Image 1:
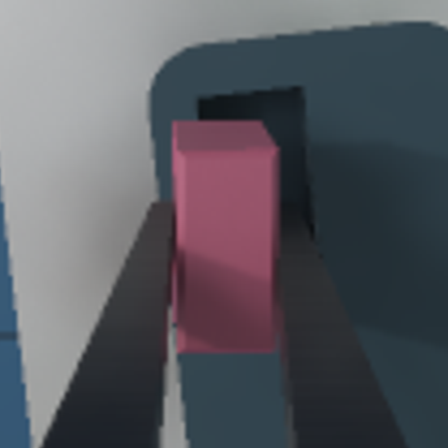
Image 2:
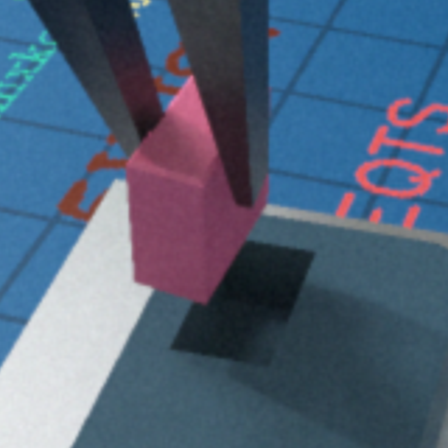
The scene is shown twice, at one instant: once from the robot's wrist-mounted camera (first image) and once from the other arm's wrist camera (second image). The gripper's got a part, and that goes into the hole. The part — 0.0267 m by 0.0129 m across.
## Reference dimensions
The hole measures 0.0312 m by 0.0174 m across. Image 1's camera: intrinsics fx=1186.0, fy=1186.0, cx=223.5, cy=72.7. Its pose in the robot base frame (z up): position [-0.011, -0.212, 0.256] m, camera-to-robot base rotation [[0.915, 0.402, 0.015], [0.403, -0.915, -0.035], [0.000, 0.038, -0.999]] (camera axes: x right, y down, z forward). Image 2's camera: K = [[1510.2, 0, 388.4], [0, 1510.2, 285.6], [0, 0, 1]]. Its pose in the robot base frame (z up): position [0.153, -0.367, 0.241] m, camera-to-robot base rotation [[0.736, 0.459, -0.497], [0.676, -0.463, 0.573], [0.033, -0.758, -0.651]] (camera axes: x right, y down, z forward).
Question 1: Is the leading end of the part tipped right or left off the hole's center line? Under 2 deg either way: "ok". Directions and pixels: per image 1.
Left
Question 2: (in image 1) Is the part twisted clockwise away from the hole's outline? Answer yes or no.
Yes
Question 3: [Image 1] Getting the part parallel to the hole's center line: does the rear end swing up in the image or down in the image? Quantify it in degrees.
Up, 3.9 deg
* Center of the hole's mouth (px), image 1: [260, 188]
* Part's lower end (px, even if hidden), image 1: [216, 207]
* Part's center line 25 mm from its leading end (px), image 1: [226, 249]
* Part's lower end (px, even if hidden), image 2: [202, 245]
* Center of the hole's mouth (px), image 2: [245, 298]
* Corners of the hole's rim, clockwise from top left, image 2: [224, 236], [316, 251], [269, 367], [169, 349]
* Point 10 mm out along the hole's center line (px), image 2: [244, 254]
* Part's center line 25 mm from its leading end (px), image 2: [200, 131]
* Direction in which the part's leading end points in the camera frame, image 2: [-0.07, 0.70, 0.71]
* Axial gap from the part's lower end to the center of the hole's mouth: 11.0 mm
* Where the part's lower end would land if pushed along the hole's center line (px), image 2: [205, 293]
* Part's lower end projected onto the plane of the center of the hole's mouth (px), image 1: [216, 197]
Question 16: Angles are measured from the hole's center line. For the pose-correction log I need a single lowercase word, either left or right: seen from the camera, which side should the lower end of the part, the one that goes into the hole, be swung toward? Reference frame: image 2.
right
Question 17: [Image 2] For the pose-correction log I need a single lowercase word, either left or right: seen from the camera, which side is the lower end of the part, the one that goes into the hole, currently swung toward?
left
